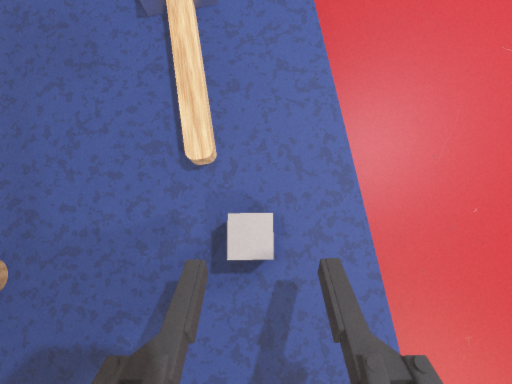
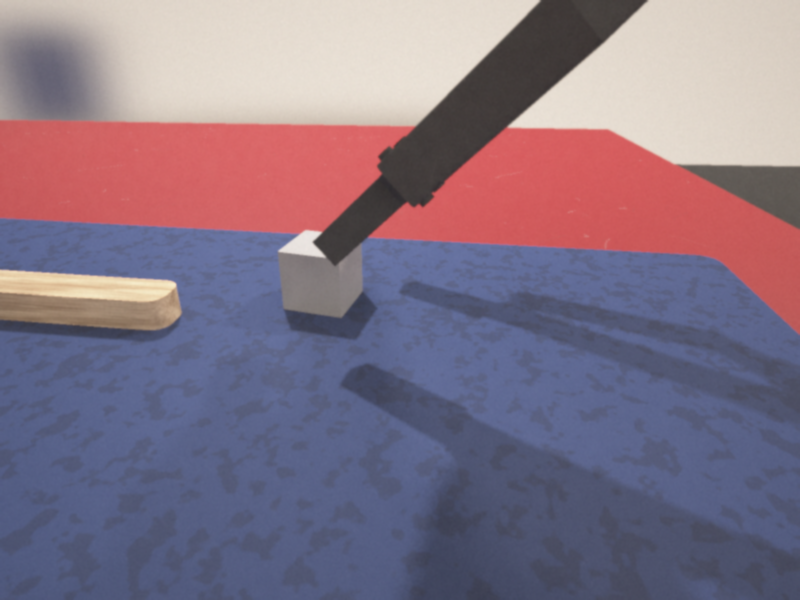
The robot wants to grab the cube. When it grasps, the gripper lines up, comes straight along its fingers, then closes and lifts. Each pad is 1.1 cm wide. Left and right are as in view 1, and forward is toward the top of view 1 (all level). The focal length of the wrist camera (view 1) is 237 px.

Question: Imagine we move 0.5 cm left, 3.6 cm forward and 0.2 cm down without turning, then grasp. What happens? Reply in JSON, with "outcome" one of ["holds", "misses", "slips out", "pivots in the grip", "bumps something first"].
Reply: {"outcome": "misses"}

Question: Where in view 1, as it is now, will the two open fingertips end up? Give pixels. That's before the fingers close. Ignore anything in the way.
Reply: (200, 196) and (305, 194)

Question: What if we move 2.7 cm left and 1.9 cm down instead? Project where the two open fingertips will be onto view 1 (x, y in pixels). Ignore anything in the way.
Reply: (168, 260) and (263, 259)

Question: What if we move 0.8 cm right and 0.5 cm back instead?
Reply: (222, 277) and (335, 276)

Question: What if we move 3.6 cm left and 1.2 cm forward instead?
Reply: (138, 241) and (246, 240)

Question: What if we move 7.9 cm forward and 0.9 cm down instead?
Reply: (215, 125) and (309, 122)
